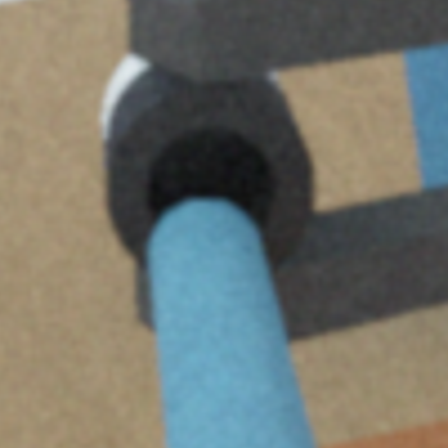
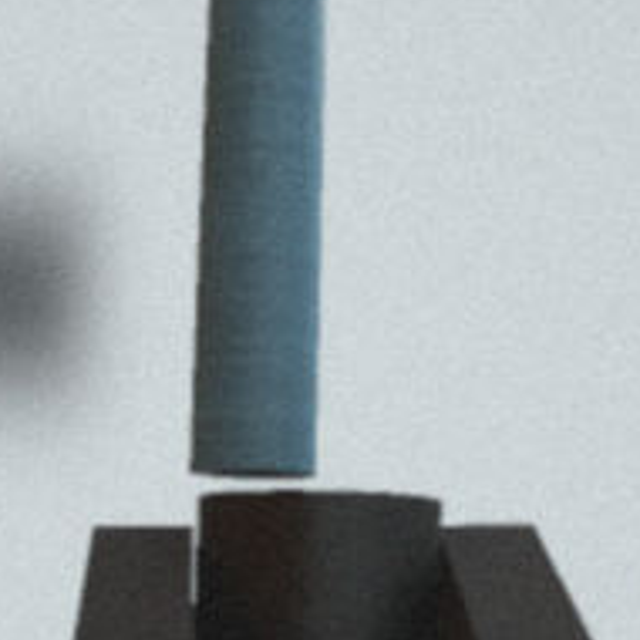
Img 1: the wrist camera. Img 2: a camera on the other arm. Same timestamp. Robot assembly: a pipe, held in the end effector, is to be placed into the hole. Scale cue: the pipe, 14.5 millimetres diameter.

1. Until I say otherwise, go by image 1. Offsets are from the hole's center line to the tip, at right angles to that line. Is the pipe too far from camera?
Yes
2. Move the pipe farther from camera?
No
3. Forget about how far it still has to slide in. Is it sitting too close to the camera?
No
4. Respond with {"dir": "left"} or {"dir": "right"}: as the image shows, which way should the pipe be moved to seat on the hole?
{"dir": "right"}
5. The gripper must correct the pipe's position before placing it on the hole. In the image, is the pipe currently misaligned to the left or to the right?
To the left
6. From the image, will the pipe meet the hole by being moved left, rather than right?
No
